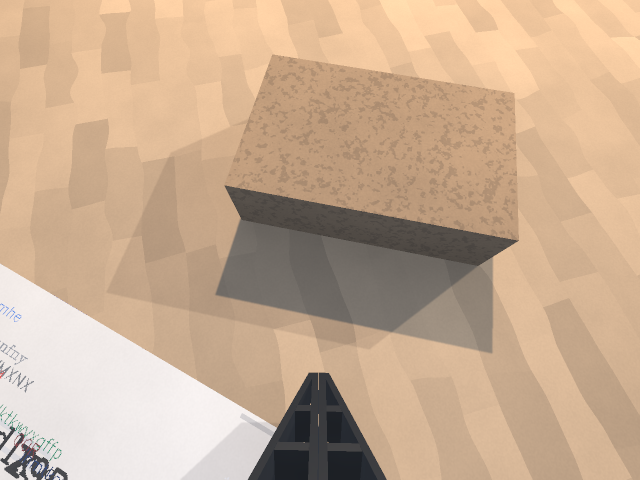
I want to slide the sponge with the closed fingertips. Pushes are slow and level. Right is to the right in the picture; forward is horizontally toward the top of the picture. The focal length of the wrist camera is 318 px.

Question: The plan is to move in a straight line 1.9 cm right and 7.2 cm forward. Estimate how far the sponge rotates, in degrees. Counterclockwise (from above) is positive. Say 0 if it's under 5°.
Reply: 0

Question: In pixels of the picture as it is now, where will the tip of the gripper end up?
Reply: [365, 192]

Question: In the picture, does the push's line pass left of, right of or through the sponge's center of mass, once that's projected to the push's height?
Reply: Through it

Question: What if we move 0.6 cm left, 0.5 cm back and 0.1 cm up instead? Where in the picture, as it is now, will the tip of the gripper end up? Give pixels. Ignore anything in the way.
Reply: [299, 400]

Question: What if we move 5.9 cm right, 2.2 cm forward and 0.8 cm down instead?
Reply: [474, 319]

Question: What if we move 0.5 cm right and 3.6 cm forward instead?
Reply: [332, 277]

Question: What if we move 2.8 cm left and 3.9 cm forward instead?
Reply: [243, 269]

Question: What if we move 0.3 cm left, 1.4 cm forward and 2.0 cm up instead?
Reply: [310, 334]

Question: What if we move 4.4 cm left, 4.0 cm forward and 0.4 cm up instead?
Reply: [196, 263]
